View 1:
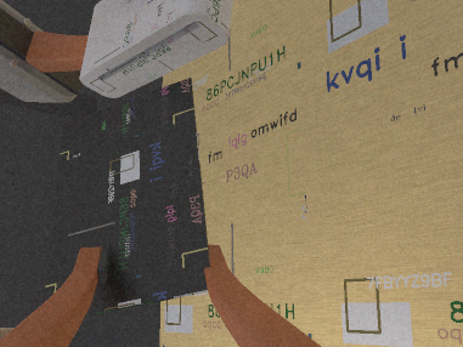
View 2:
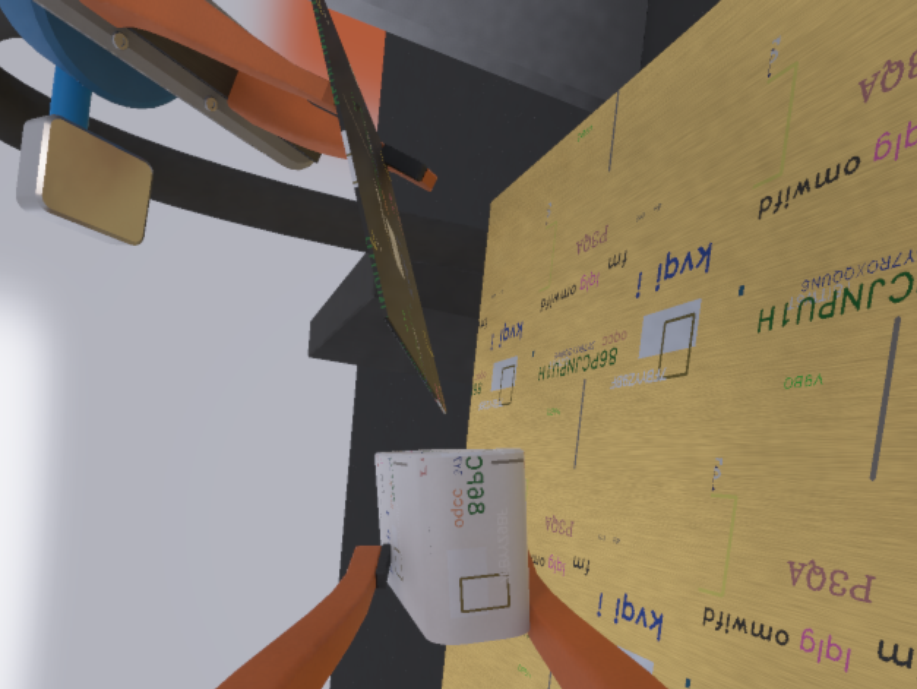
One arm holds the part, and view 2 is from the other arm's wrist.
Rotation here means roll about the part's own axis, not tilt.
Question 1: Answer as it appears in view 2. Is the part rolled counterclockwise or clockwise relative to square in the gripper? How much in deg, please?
clockwise, 23.2°

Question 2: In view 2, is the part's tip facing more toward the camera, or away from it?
toward

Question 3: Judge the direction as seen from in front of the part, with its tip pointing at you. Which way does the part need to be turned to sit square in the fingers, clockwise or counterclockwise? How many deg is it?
counterclockwise, 23.2°

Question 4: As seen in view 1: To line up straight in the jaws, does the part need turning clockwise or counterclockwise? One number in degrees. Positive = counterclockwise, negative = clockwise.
-23.2
